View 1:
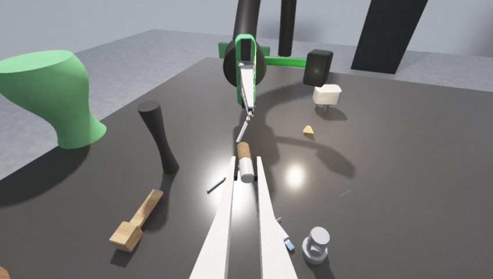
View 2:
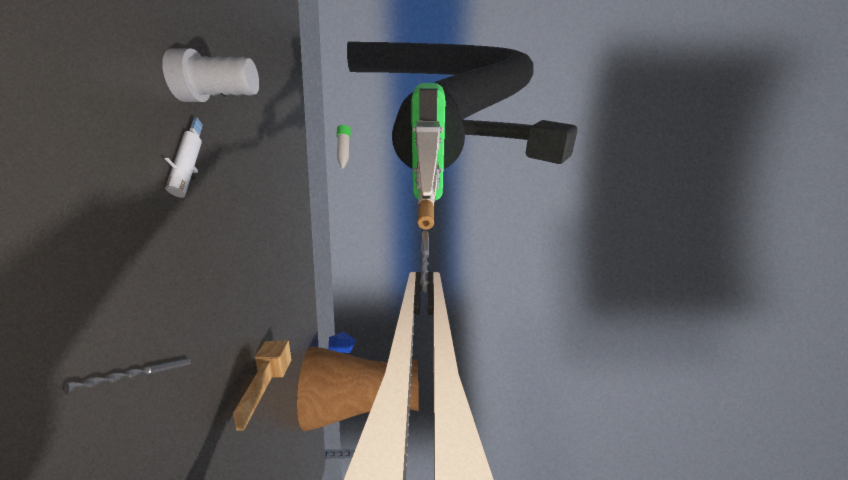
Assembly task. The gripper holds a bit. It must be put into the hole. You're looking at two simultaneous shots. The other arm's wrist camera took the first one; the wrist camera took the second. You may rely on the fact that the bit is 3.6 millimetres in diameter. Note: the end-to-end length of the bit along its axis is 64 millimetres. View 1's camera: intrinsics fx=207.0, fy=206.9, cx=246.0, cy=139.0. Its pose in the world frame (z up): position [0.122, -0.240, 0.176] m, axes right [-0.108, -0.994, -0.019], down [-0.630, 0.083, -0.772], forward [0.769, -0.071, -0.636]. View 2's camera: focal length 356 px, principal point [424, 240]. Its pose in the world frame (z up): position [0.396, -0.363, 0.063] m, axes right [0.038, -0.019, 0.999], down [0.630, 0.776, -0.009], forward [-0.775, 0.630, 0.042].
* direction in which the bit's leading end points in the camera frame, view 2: [0.01, -0.34, 0.94]
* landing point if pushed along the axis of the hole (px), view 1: [237, 146]
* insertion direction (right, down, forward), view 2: [0.02, -0.63, 0.78]
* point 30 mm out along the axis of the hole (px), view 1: [239, 125]
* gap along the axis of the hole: 4.1 mm

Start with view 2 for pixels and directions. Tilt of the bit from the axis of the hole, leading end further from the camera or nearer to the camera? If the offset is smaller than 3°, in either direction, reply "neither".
further

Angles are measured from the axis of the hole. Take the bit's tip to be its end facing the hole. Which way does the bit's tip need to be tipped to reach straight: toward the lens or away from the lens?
Toward the lens, by 19.3°.
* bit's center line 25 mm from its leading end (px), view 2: [425, 250]

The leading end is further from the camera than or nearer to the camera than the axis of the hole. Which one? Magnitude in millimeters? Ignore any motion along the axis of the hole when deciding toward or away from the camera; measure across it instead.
4.0 mm further

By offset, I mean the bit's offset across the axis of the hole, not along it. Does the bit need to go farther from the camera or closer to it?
Closer to the camera, by 4.0 mm.
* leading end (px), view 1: [237, 143]
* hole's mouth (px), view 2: [425, 223]
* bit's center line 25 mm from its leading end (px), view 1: [244, 126]
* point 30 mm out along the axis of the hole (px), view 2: [424, 260]

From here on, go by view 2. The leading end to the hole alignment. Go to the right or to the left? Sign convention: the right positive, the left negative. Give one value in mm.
0.0
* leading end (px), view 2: [425, 233]
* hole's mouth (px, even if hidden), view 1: [242, 146]
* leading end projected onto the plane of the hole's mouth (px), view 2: [425, 229]

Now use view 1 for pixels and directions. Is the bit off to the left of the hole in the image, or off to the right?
It's off to the left.
